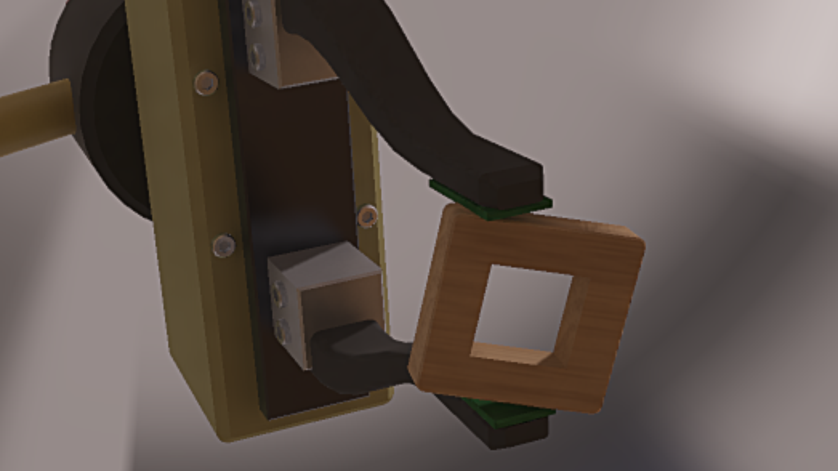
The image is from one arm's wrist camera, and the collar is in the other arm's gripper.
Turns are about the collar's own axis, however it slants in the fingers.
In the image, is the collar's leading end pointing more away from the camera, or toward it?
Toward

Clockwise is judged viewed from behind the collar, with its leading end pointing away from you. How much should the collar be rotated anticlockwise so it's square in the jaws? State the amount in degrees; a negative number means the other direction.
-15
